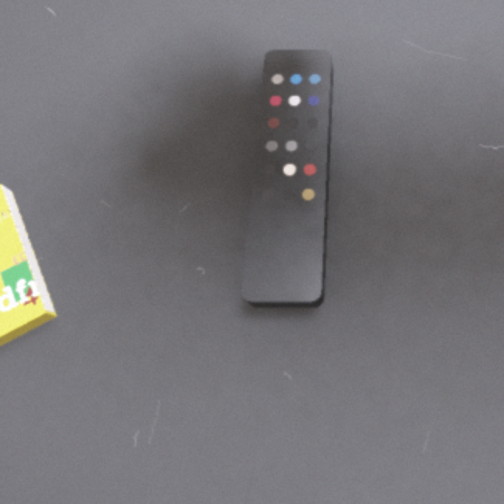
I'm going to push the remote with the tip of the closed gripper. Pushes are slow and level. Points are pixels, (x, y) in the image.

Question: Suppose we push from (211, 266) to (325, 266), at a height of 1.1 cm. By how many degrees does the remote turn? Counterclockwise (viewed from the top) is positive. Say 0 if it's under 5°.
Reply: 29

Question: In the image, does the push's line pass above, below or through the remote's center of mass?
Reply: Below it

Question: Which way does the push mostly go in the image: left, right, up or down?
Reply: right
